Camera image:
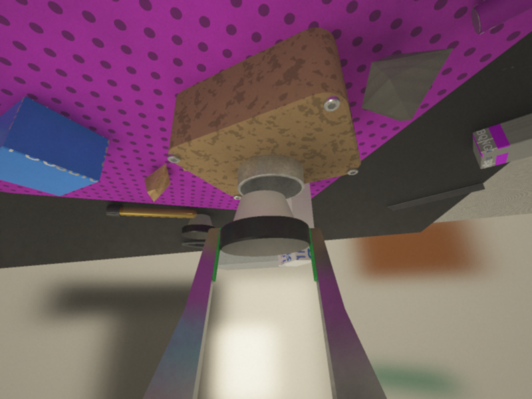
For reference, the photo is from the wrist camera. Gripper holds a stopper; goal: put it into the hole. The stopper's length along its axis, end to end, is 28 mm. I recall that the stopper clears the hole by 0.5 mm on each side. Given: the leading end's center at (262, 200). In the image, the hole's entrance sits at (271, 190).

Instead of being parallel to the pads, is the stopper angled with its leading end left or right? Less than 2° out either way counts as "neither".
left
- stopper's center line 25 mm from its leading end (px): (265, 243)
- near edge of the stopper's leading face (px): (262, 190)
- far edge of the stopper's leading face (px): (263, 208)
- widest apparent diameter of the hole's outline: 61 px
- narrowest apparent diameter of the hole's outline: 25 px
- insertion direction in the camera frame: [-0.03, -0.93, 0.36]

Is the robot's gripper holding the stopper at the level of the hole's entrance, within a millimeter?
no
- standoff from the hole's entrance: 5.1 mm
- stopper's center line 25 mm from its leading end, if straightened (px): (263, 244)
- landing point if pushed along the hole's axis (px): (262, 191)
